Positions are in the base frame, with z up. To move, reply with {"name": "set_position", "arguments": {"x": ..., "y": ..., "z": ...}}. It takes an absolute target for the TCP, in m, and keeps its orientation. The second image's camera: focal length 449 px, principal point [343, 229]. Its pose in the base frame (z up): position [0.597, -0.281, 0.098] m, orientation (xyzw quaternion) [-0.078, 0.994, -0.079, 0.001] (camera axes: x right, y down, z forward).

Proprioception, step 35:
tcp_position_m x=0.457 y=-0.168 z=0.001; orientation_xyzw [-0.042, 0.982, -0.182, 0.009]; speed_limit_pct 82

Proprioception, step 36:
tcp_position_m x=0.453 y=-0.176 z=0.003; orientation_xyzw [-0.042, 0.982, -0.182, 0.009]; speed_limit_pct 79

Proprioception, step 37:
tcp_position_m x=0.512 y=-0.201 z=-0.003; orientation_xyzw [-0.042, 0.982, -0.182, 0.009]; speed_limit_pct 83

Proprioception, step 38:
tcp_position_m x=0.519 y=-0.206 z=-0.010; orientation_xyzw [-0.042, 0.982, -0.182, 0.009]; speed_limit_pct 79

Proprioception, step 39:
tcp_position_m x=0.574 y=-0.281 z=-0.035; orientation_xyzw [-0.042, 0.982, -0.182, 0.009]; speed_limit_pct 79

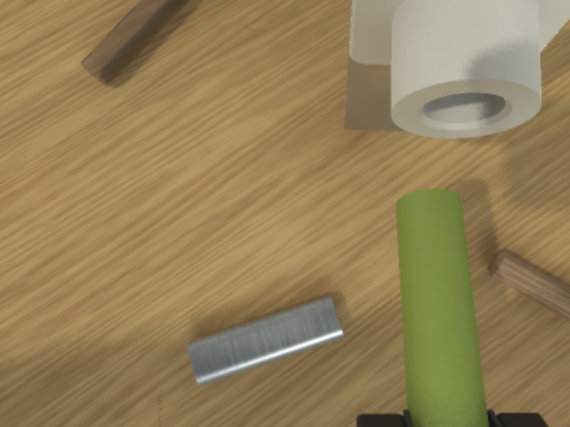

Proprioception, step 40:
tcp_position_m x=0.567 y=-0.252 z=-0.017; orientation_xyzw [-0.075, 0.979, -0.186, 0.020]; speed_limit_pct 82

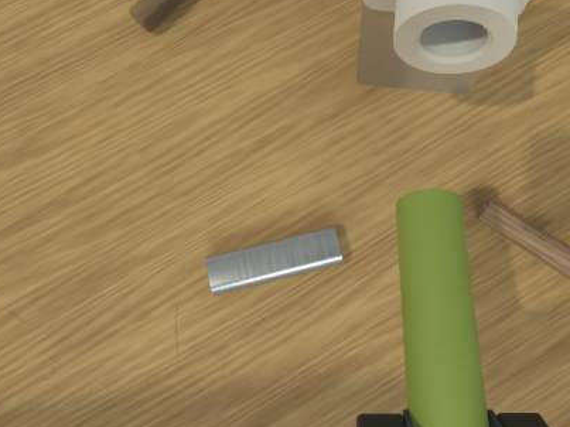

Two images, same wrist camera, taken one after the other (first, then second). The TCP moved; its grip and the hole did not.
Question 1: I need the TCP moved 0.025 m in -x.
{"name": "set_position", "arguments": {"x": 0.542, "y": -0.252, "z": -0.017}}
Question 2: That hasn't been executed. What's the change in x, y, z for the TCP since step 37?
x=0.055 y=-0.051 z=-0.014
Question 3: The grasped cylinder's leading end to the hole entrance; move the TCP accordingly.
{"name": "set_position", "arguments": {"x": 0.567, "y": -0.299, "z": -0.011}}
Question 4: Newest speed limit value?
82%
